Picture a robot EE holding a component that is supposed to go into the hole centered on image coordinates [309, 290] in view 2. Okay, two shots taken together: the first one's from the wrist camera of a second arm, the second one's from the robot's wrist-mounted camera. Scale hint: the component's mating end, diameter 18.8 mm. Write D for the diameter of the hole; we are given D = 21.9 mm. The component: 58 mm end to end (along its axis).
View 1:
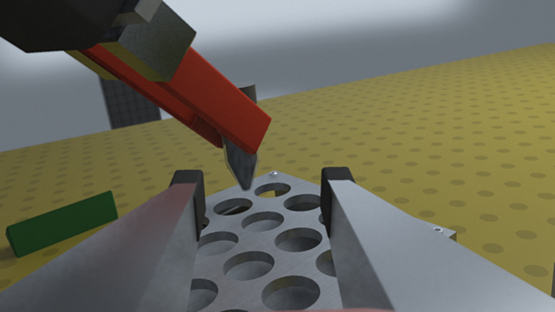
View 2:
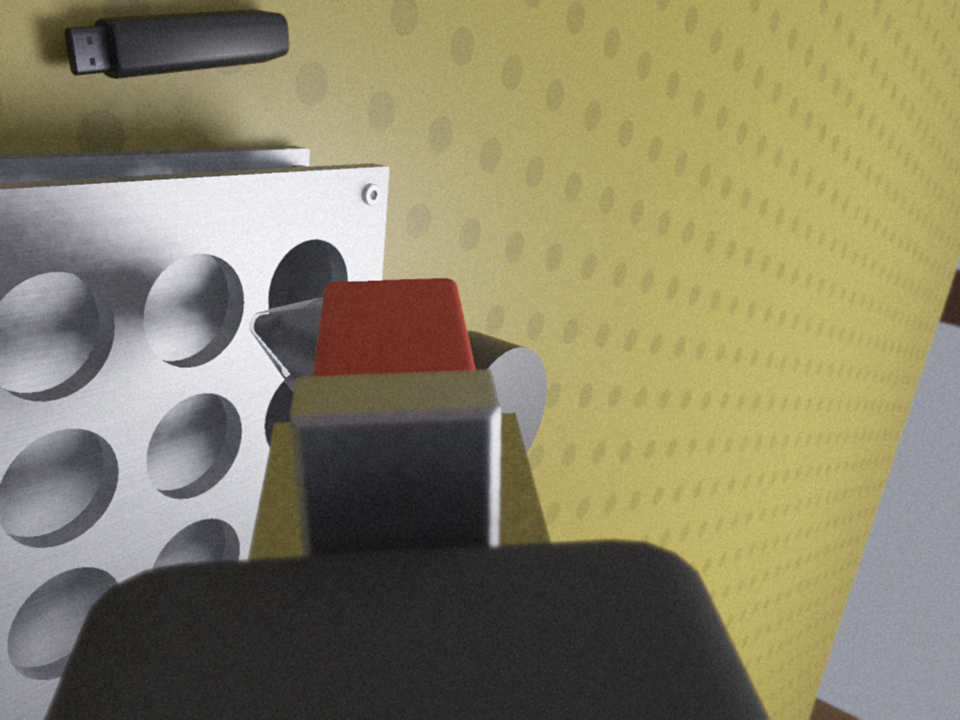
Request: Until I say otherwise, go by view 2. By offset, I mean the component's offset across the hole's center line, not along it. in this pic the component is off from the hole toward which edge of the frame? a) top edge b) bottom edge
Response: b

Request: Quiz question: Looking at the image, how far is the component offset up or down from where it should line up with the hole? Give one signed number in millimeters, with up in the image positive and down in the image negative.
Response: -9.6 mm

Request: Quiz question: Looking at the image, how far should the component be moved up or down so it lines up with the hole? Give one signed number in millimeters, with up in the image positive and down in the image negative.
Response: +9.6 mm

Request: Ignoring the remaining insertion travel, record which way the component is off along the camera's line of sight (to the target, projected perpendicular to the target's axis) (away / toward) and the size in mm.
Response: Toward, 16.1 mm
